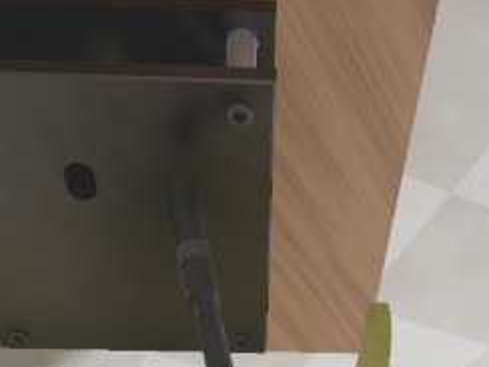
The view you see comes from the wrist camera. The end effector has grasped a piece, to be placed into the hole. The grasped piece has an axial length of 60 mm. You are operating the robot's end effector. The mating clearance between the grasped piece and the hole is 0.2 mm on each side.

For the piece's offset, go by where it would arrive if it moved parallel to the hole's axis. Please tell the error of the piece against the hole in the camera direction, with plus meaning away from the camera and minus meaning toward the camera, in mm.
-9.1 mm
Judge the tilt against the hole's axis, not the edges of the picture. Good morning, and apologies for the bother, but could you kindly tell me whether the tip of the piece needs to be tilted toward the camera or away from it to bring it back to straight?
Away
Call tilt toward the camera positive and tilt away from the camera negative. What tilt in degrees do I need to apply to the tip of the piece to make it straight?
-13°
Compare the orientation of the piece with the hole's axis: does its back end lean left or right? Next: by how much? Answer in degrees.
Right, 17°
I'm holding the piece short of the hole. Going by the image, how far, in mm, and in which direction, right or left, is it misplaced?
16.0 mm, right
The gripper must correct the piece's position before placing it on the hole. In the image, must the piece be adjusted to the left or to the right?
To the left
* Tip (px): (179, 191)
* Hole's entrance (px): (80, 181)
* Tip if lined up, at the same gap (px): (75, 214)
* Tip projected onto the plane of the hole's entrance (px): (181, 158)
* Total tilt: 21°
